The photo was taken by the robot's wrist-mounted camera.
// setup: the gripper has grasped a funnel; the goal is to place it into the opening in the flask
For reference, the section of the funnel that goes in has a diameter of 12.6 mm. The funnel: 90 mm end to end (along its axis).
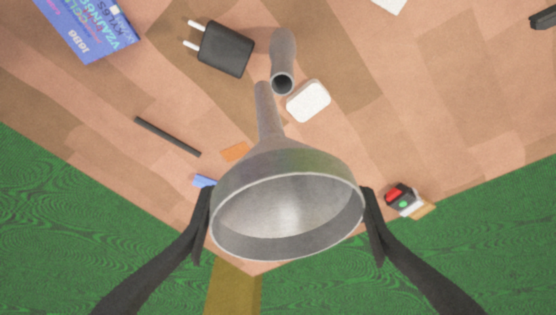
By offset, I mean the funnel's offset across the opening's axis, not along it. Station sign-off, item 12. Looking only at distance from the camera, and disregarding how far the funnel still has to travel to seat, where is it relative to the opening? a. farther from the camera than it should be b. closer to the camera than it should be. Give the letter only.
b
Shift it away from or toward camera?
Away
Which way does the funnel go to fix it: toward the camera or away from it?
Away from the camera, 8.4 mm.
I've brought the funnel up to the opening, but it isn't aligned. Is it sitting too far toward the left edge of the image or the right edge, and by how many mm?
The left edge, 11.7 mm
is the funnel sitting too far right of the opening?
no
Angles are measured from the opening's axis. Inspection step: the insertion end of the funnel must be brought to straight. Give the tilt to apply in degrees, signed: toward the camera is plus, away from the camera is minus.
-5°
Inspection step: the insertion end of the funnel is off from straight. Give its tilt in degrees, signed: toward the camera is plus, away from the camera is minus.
5°
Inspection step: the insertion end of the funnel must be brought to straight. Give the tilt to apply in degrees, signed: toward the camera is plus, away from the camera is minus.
-5°
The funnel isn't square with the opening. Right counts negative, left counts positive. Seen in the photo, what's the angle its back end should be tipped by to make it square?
9°
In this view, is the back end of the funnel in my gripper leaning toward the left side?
No
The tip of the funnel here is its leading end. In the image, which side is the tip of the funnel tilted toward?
Left
